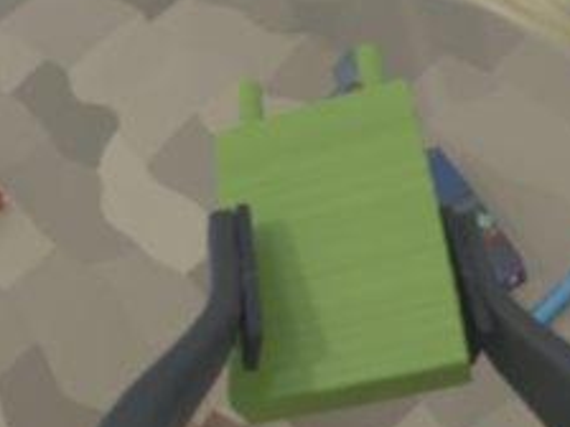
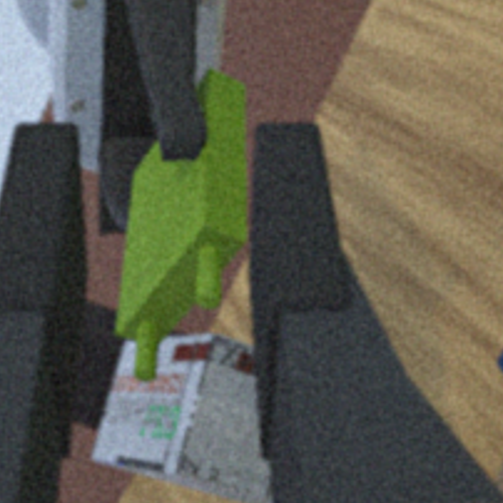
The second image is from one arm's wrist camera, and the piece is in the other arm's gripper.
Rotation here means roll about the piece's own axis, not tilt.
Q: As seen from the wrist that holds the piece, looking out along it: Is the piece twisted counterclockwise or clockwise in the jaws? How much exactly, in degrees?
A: Counterclockwise, 26°

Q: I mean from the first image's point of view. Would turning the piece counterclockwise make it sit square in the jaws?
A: No

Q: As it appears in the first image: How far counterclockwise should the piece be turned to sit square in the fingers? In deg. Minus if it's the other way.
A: -26

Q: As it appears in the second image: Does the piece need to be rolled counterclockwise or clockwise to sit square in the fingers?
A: Counterclockwise
